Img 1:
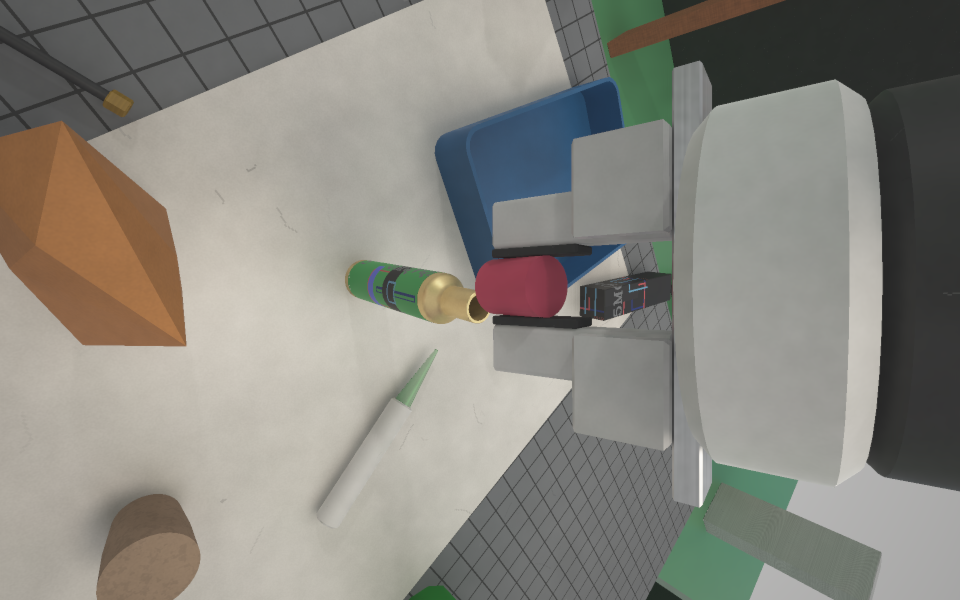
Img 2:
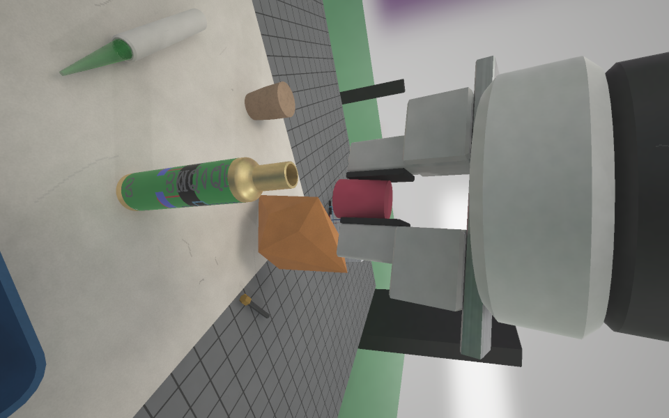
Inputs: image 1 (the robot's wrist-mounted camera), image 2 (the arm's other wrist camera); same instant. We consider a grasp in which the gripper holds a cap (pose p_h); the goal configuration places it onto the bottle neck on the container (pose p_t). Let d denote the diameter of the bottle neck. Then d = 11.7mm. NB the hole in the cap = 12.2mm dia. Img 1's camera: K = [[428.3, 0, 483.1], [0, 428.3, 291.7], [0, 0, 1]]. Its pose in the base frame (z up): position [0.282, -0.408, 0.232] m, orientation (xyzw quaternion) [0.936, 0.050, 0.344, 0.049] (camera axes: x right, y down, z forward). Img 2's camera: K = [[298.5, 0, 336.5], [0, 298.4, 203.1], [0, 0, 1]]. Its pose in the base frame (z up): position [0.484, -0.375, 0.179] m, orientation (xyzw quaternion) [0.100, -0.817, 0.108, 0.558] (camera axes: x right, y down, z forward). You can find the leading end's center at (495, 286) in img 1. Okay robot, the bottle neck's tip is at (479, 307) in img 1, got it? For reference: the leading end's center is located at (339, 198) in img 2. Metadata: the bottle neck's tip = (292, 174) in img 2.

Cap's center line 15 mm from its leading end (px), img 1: (530, 286)
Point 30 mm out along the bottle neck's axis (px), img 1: (542, 322)
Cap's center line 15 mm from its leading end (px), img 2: (373, 200)
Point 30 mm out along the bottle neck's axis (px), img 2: (359, 167)
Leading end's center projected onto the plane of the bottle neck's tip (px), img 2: (301, 201)
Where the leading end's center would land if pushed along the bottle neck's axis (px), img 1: (460, 280)
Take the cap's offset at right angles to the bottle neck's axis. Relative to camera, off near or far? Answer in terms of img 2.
Far
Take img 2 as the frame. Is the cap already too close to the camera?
No
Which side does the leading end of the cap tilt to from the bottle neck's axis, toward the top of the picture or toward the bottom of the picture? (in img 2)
Up
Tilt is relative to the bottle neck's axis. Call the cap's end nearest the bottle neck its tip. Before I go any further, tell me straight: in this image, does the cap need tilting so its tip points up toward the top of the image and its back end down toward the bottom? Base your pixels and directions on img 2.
No
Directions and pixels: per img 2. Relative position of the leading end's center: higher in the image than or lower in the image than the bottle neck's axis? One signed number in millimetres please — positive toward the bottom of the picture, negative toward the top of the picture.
12
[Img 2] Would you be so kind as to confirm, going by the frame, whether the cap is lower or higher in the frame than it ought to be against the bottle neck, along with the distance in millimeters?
Lower, 12 mm
